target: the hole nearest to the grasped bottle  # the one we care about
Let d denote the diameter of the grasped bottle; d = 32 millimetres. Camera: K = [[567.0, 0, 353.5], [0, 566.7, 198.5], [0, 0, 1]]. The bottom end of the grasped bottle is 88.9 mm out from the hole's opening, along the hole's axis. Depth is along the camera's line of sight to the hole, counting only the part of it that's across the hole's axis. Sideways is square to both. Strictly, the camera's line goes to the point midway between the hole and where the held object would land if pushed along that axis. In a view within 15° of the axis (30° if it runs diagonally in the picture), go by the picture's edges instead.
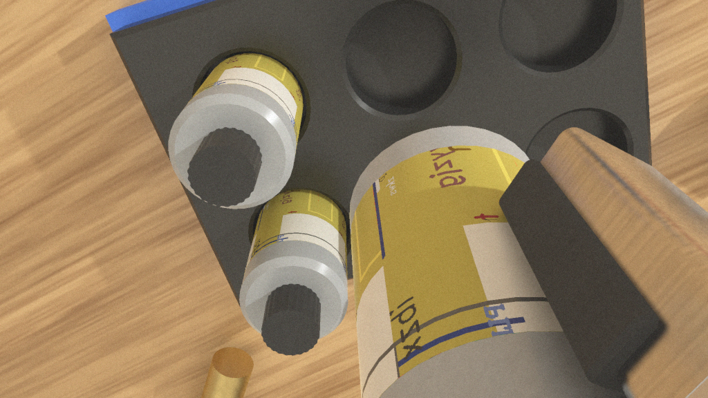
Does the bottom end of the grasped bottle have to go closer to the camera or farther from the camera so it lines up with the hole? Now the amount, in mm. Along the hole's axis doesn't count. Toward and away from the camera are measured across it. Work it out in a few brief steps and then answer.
Leading end at (442, 202), hole at (401, 63)
Gap along the axis ≈ 88.9 mm
Pushed straight in, it lands at (394, 71)
Its miss has a component of 4.6 px farther from the camera
Scale that way ≈ 3.17 px/mm
Offset = 4.6 / 3.17 = 1.5 mm
Answer: Closer, 1.5 mm
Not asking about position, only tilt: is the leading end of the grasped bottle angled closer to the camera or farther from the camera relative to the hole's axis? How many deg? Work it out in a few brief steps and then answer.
If it were straight, the grasped bottle would be seen about 29° from end-on
It's seen about 38° from end-on
Its tail end leans 38 - 29 = 9° farther from the camera, so its leading end points closer to the camera
Answer: Closer, 9°
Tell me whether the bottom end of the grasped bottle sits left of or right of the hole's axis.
Left
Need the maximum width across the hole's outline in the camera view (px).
114 px
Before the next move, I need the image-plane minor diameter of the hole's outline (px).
109 px
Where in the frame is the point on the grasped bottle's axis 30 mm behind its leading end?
(482, 340)
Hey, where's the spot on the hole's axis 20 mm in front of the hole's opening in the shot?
(409, 80)
